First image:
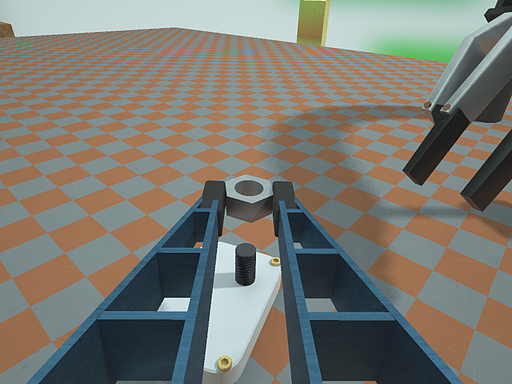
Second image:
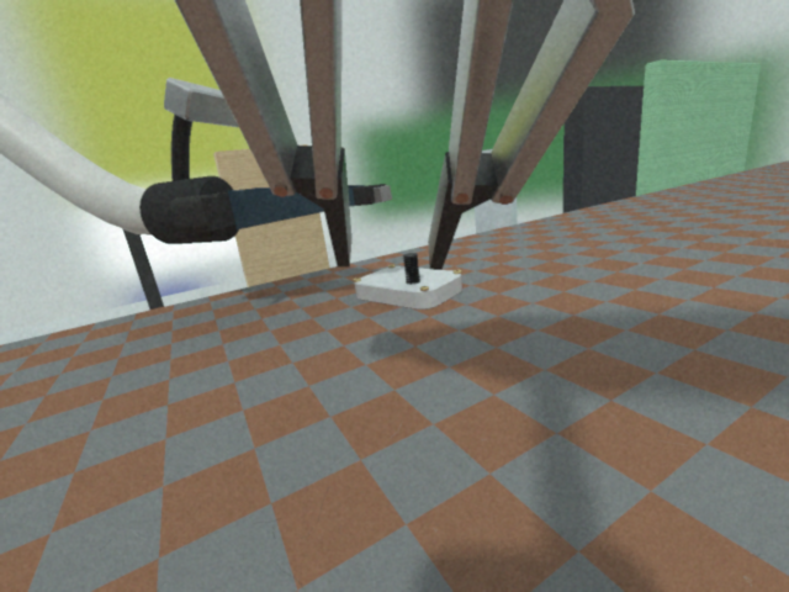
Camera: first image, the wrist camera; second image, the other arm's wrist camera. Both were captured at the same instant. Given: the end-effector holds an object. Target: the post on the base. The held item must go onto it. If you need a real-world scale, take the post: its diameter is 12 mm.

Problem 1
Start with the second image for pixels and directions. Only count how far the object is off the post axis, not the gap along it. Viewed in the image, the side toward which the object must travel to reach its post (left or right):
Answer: Right
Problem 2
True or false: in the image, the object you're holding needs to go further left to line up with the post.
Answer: False
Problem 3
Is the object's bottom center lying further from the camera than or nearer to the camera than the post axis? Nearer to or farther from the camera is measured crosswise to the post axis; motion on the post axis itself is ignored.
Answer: further
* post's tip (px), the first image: (245, 249)
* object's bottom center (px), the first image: (247, 207)
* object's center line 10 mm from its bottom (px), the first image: (248, 188)
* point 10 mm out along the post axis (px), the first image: (245, 235)
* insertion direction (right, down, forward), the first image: [-0.02, 0.87, 0.50]
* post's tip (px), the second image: (410, 254)
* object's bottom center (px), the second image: (377, 202)
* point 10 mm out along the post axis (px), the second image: (408, 241)
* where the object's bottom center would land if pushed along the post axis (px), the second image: (385, 255)
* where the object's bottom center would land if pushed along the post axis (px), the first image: (246, 276)
